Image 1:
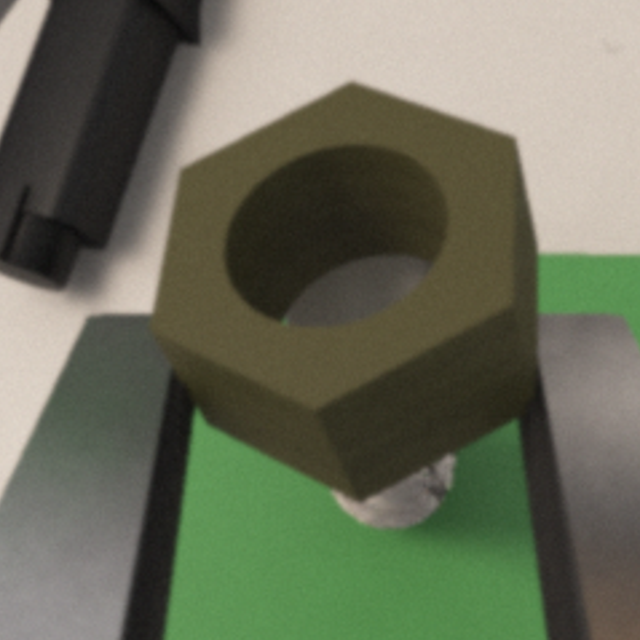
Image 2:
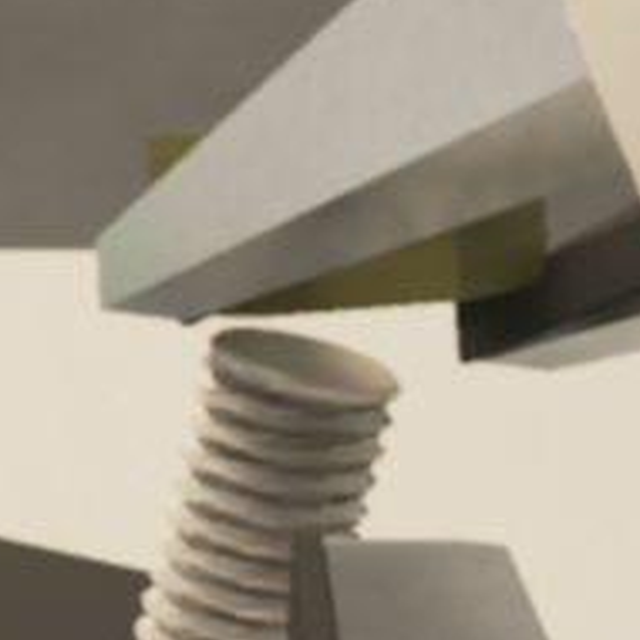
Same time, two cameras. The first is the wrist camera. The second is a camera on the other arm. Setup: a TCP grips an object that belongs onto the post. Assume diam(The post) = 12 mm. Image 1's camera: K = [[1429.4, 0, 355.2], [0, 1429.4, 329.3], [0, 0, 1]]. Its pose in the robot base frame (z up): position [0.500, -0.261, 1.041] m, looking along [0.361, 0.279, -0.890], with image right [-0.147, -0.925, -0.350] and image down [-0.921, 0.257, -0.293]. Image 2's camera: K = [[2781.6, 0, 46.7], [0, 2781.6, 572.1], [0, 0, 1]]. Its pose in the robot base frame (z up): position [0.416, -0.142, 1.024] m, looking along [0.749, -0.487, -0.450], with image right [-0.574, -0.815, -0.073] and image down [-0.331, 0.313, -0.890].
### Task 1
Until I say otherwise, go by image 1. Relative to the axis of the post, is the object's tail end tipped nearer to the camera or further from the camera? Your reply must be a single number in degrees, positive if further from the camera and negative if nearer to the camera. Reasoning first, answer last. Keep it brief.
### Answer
Leading end at (375, 338)
10 mm back along its center line: (335, 234)
If it were straight, that would be at (370, 282)
The difference has a component of 55.2 px further from the camera
At about 17.73 px/mm, that's 55.2 / 17.73 = 3.1 mm
Its tail end leans asin(3.1 / 10) = 18° that way, so its leading end points nearer to the camera
Answer: 18
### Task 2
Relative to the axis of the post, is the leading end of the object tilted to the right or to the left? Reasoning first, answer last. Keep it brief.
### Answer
Leading end at (375, 338)
10 mm back along its center line: (335, 234)
If it were straight, that would be at (370, 282)
The difference has a component of 30.6 px to the left
At about 18.9 px/mm, that's 30.6 / 18.9 = 1.6 mm
Its tail end leans asin(1.6 / 10) = 9° that way, so its leading end points to the right
Answer: Right
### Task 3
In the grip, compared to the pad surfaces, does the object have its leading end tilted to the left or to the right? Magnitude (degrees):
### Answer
Right, 13 deg
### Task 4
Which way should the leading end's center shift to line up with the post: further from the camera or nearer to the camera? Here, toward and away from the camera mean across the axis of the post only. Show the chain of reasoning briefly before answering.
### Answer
Image 1: leading end at (375, 338), post at (376, 313)
Image 2: leading end at (353, 298), post at (305, 356)
Let g be the gap along the axis, d the offset away from image 1's camera, and s the offset to the right in image 1
s ≈ -0.2 mm
In image 1 it looks -1.5 mm out along the axis: 0.31 g + 0.95 d = -1.5
In image 2 it looks 3.9 mm out along the axis: 0.97 g + 0.18 d + 0.15 s = 3.9
Solving: g = 4.6 mm, d = -3.1 mm
Answer: Further
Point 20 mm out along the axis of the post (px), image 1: (365, 187)
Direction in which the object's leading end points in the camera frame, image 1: [0.23, 0.56, 0.80]
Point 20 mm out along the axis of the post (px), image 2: (392, 20)
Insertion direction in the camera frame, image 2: [-0.21, 0.92, 0.33]
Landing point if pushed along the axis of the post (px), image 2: (334, 374)
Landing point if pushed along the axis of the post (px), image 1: (377, 360)
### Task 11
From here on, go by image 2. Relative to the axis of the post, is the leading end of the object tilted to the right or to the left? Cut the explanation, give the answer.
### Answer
Right
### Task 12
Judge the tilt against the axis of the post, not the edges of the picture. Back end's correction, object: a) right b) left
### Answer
a
